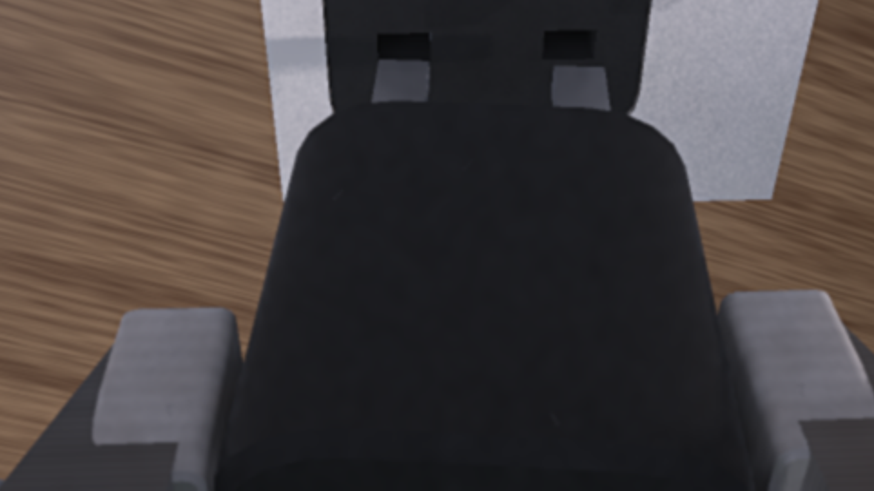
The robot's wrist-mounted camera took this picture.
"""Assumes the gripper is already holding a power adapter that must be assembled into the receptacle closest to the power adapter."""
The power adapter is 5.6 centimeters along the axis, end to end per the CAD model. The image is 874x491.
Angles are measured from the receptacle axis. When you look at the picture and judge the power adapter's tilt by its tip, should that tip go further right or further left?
The tip should go further left.

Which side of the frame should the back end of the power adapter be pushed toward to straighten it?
Right

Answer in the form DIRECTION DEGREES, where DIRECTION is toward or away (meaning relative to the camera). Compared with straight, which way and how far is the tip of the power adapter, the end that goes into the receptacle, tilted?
toward 3
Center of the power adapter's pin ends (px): (490, 73)
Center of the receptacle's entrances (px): (487, 46)

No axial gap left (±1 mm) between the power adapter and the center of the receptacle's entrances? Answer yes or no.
No
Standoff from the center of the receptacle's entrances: 6 mm
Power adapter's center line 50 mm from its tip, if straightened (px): (538, 437)
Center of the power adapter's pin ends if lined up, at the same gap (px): (490, 74)
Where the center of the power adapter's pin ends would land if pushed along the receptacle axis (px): (487, 45)
